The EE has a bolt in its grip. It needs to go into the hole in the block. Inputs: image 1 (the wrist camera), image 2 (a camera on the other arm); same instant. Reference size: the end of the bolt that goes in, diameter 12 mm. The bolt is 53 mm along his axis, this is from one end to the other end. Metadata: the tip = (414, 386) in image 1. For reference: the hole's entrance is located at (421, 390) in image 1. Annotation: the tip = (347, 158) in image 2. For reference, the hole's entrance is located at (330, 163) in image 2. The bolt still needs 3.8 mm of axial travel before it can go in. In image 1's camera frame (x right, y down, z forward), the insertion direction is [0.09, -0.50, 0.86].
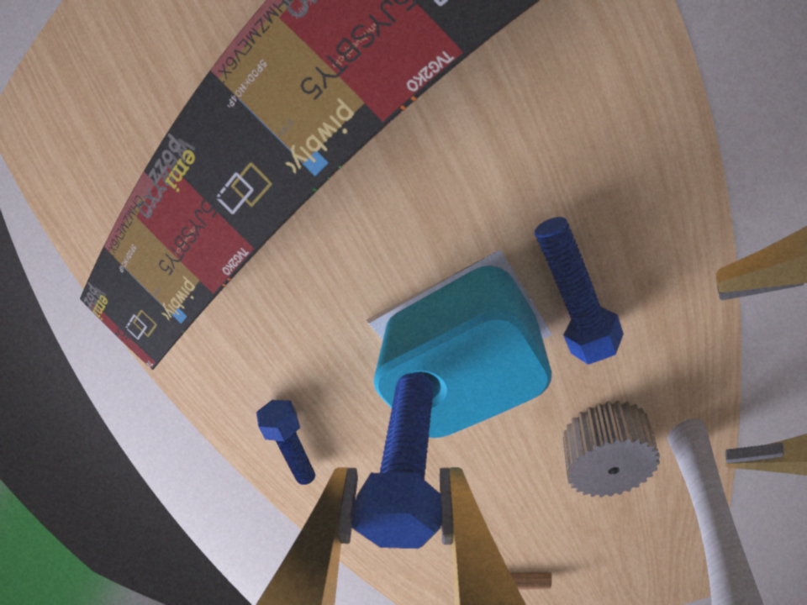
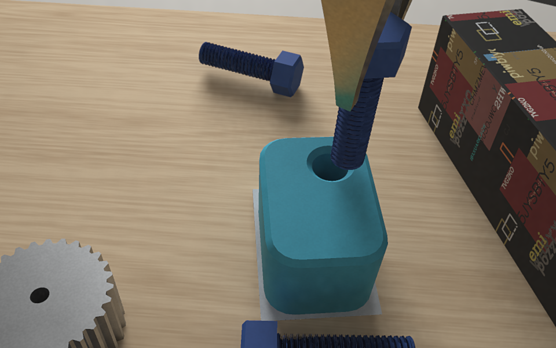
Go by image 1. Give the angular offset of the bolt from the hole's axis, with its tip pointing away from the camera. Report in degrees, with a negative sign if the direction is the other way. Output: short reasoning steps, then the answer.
If it were straight, the bolt would be seen about 41° from end-on
It's seen about 41° from end-on
Its back end leans 41 - 41 = 0°
So: 0
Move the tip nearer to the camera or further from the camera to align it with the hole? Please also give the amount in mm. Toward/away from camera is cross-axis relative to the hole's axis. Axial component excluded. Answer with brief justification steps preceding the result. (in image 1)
Image 1: tip at (414, 386), hole at (421, 390)
Image 2: tip at (347, 158), hole at (330, 163)
Let g be the gap along the axis, d the offset away from image 1's camera, and s the offset to the right in image 1
s ≈ -2.2 mm
In image 1 it looks -1.1 mm out along the axis: 0.66 g + 0.75 d + 0.01 s = -1.1
In image 2 it looks 5.3 mm across the axis (right is positive): -0.92 d - 0.4 s = 5.3
Solving: g = 3.8 mm, d = -4.8 mm
So: further, 4.8 mm
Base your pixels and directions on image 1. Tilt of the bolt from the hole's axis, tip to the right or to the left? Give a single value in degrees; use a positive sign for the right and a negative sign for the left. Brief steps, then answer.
Tip at (414, 386)
50 mm back along its center line: (395, 522)
If it were straight, that would be at (398, 522)
The difference has a component of 3.3 px to the left
At about 4.28 px/mm, that's 3.3 / 4.28 = 0.8 mm
Its back end leans asin(0.8 / 50) = 1° that way, so its tip points to the right
So: +1
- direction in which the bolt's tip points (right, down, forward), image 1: [0.11, -0.50, 0.86]
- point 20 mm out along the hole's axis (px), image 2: (337, 121)
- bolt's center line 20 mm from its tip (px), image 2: (356, 114)
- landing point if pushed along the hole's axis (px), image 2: (345, 165)
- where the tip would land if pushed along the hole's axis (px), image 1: (415, 378)
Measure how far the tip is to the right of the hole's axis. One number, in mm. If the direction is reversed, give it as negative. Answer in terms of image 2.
+5.2
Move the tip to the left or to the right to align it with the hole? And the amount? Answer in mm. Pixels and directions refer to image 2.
left, 5.2 mm
